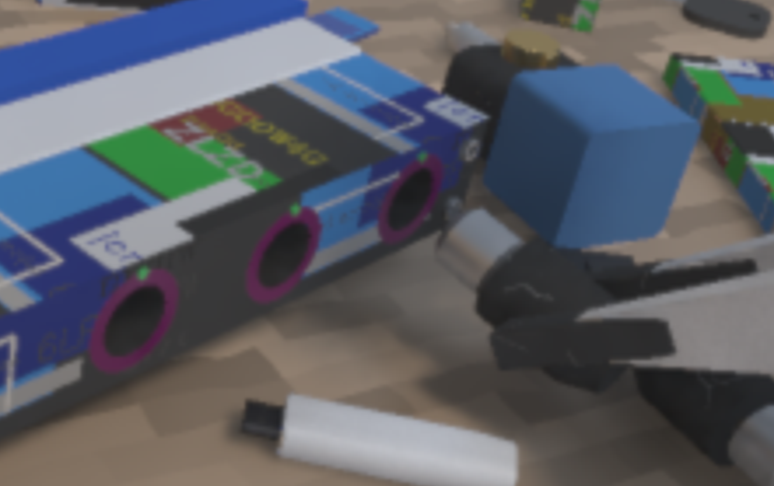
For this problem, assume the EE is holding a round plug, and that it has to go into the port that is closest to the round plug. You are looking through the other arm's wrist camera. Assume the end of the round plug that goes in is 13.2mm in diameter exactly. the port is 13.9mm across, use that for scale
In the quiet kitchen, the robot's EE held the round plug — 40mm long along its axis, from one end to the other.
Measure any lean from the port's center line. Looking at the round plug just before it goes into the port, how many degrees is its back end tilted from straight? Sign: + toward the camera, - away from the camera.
-7°
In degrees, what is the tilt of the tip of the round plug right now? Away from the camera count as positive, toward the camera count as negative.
-7°
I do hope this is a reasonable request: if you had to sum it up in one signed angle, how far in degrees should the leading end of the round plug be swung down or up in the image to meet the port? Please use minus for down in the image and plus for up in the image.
-9°
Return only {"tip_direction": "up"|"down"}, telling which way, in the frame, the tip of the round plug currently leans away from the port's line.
{"tip_direction": "up"}
